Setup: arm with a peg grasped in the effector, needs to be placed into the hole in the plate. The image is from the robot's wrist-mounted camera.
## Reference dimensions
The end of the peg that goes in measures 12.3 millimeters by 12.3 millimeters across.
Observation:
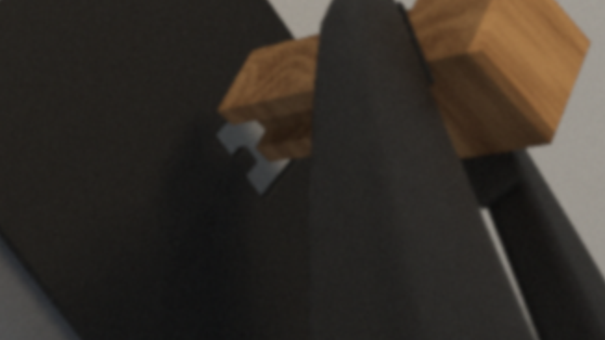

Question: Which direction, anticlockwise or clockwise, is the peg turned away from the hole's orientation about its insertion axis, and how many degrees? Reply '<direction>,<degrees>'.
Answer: anticlockwise,10

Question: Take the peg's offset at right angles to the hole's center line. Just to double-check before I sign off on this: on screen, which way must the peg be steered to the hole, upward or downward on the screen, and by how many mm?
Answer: Downward, 5.4 mm

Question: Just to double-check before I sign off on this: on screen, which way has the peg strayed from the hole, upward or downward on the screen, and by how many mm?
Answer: Upward, 5.4 mm

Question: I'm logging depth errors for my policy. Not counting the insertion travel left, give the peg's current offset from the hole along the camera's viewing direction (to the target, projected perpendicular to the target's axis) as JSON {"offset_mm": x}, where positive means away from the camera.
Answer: {"offset_mm": -11.1}

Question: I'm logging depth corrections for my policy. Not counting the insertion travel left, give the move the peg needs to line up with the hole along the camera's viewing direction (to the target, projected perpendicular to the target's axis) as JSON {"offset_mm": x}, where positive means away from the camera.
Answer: {"offset_mm": 11.1}

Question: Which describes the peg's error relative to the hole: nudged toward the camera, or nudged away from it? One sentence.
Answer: It's nudged toward the camera.
